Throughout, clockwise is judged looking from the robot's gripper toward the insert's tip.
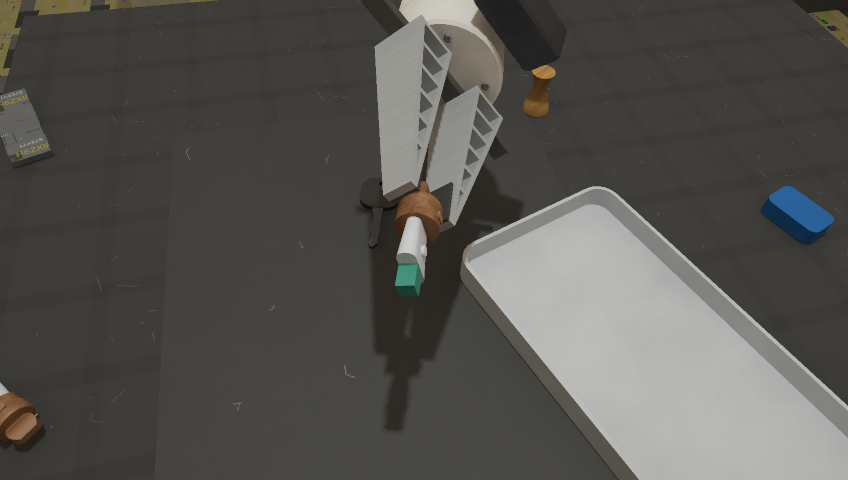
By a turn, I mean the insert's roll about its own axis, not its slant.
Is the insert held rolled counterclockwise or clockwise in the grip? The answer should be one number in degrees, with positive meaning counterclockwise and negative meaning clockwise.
27.0
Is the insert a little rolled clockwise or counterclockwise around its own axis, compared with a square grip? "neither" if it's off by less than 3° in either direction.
Counterclockwise
